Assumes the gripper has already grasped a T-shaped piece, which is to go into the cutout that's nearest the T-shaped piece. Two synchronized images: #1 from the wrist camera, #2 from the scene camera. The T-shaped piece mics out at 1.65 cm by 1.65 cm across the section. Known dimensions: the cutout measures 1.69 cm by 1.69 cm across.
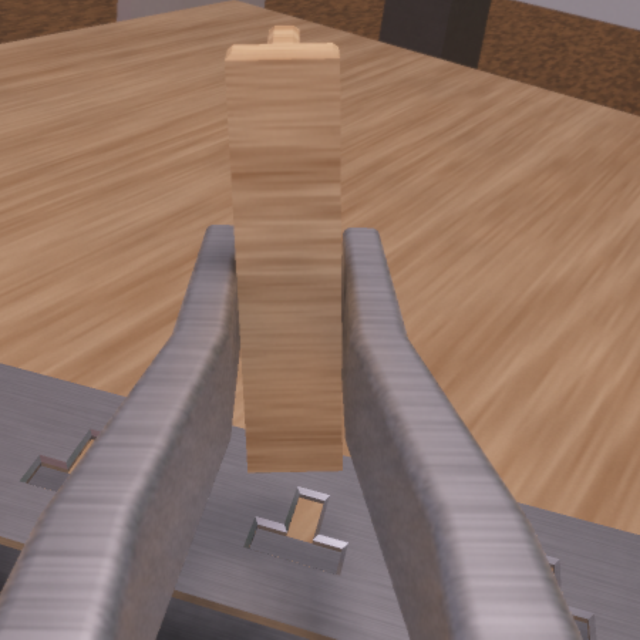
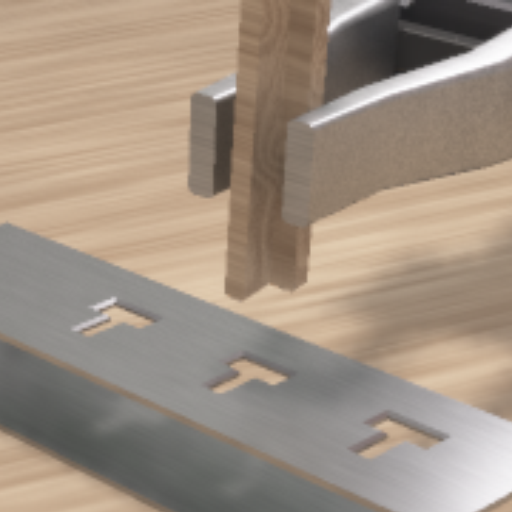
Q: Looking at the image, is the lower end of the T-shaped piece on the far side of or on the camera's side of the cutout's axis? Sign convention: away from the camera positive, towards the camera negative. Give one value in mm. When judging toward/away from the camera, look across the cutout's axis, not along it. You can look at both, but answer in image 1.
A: -2
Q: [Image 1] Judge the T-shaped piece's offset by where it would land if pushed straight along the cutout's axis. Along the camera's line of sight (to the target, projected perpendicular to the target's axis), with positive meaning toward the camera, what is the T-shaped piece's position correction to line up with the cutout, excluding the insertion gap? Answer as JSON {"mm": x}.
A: {"mm": -2}
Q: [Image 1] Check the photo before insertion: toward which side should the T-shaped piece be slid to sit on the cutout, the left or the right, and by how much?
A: The right, 4 mm
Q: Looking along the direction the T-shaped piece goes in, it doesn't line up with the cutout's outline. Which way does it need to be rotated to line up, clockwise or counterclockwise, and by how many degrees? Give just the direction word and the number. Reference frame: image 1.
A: clockwise 13.8
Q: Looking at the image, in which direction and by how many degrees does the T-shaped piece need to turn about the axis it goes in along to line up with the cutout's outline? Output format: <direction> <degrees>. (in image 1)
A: clockwise 13.8
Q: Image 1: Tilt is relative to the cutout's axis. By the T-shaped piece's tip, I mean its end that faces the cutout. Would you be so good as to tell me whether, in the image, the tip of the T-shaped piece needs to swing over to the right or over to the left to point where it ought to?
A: It needs to swing 8.3° over to the left.
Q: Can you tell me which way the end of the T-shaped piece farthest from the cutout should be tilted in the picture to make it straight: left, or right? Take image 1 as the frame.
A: Right
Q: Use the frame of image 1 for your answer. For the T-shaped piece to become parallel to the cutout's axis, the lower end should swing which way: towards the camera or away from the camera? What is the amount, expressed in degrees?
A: towards, 1.1°
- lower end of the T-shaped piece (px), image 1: (295, 442)
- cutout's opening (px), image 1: (303, 524)
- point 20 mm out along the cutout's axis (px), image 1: (316, 442)
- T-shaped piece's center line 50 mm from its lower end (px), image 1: (287, 196)
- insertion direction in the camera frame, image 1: [-0.13, 0.92, 0.36]
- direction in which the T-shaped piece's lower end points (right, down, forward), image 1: [0.02, 0.93, 0.37]
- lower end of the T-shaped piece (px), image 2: (254, 287)
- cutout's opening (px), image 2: (240, 375)
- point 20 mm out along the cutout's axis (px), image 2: (234, 292)
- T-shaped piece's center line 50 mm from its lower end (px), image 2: (269, 63)
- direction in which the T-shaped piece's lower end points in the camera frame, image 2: [-0.09, 0.77, 0.63]
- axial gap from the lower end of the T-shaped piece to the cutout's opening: 21 mm
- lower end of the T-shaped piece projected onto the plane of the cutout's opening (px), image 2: (260, 375)
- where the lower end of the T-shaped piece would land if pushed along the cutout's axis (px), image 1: (282, 530)
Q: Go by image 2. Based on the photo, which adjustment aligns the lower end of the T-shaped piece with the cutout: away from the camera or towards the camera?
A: away
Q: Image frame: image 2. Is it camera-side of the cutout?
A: Yes.
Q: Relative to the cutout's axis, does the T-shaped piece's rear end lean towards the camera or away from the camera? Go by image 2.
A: towards
